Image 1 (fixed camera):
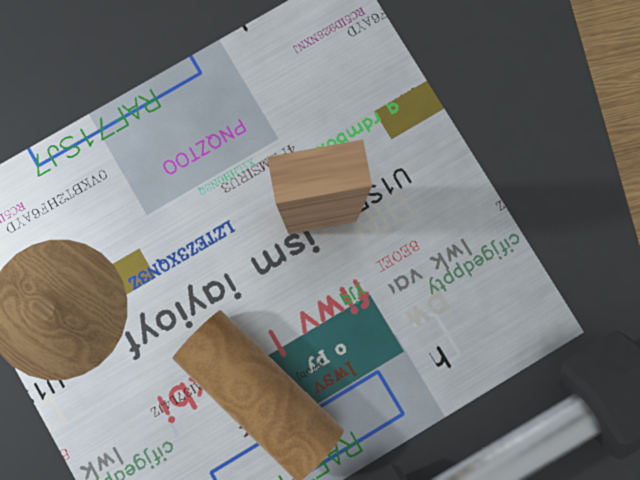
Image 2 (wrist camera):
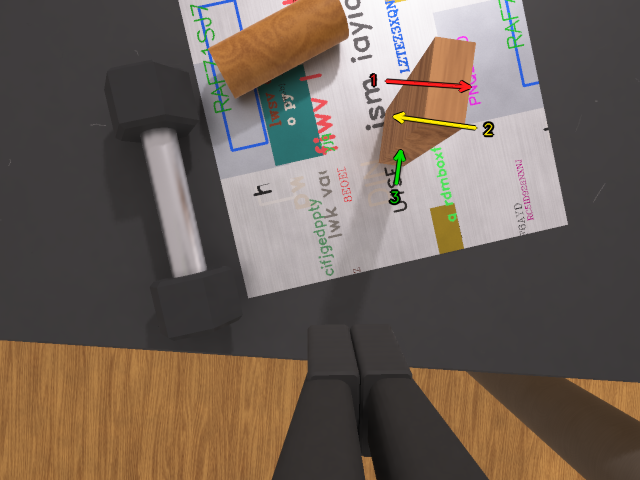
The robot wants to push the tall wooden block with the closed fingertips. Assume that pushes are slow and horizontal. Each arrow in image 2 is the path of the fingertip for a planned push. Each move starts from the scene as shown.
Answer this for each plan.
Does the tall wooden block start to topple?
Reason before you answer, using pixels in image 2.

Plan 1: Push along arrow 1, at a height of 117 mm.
Center of mass: (415, 117)
Path: (387, 81) to (468, 86)
The push is 117 mm up, and the edge of the base is 10 mm past the center of mass.
Tipping takes table friction over about 0.1, and most tables have more.
Answer: Yes.

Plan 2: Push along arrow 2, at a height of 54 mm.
Center of mass: (415, 117)
Path: (474, 127) to (394, 116)
The push is 54 mm up, and the edge of the base is 10 mm past the center of mass.
Tipping takes table friction over about 0.2, and most tables have more.
Answer: Yes.
